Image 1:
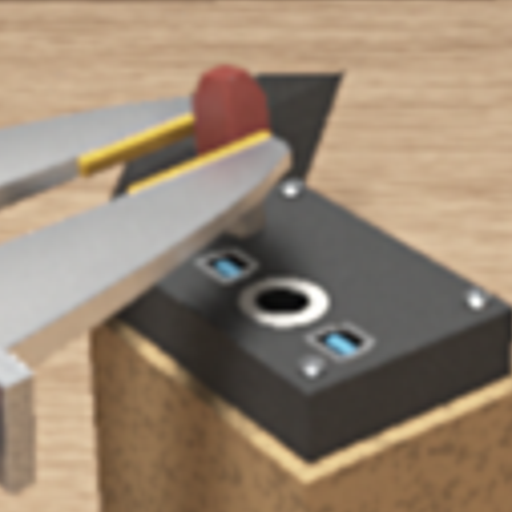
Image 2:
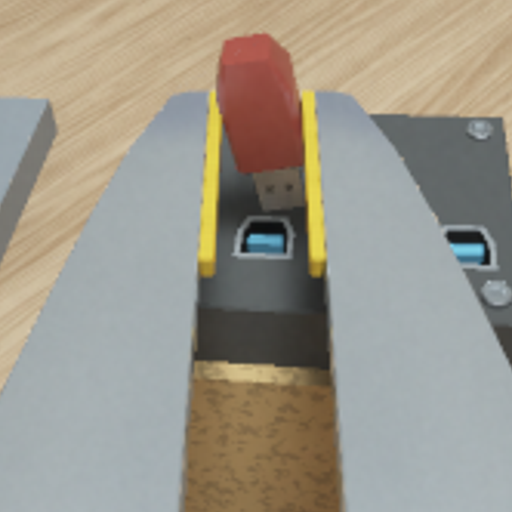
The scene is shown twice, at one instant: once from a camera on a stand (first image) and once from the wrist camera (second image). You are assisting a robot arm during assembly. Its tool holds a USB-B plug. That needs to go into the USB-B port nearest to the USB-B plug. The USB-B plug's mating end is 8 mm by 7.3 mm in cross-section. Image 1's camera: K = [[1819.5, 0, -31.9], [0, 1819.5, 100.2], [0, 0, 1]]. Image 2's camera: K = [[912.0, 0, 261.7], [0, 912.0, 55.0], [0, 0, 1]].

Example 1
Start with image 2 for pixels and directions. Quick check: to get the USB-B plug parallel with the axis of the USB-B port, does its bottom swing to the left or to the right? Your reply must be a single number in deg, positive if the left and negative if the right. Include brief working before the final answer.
Bottom at x=284, y=194
30 mm back along its center line: x=252, y=72
If it were straight, that would be at x=276, y=68
The difference has a component of 23.9 px to the left
At about 6.09 px/mm, that's 23.9 / 6.09 = 3.9 mm
Its back end leans asin(3.9 / 30) = 7° that way, so its bottom points to the right
Final answer: 7

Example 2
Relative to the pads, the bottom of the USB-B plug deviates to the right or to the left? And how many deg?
Right, 11°

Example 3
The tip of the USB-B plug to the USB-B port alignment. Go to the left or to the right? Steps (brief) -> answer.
Bottom at x=284, y=194, USB-B port at x=265, y=236
Gap along the axis ≈ 10.5 mm
Pushed straight in, it lands at x=287, y=232
Its miss has a component of 22.4 px to the right
Scale that way ≈ 5.23 px/mm
Offset = 22.4 / 5.23 = 4.3 mm
Final answer: Left

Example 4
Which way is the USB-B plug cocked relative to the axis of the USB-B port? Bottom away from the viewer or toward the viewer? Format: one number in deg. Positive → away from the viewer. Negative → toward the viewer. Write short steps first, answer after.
If it were straight, the USB-B plug would be seen about 43° from end-on
It's seen about 43° from end-on
Its back end leans 43 - 43 = 0°
Final answer: 0

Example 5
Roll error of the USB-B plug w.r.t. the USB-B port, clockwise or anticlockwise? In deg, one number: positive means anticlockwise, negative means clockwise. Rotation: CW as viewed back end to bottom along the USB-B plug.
7

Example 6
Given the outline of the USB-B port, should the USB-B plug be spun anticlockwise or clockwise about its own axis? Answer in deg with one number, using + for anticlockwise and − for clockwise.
-7

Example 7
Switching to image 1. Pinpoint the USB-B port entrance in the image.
x=228, y=264

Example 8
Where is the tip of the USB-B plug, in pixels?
x=244, y=227

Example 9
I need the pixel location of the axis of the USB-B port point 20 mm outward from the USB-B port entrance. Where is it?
x=226, y=182

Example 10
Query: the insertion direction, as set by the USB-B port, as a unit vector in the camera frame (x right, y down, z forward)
[0.08, 0.91, 0.42]

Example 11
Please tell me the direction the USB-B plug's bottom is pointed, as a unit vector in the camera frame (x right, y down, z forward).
[0.17, 0.93, 0.32]

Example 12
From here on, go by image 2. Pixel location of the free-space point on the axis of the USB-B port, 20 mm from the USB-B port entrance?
x=258, y=162

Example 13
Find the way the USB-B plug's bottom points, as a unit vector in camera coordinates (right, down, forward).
[0.19, 0.76, 0.62]

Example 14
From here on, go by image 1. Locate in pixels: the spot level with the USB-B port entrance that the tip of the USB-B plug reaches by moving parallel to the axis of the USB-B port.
x=245, y=270

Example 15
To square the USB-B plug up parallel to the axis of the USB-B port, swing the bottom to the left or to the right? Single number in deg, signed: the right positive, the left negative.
-6

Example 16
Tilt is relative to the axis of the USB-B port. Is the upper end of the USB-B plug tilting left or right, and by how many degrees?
Left, 6 degrees
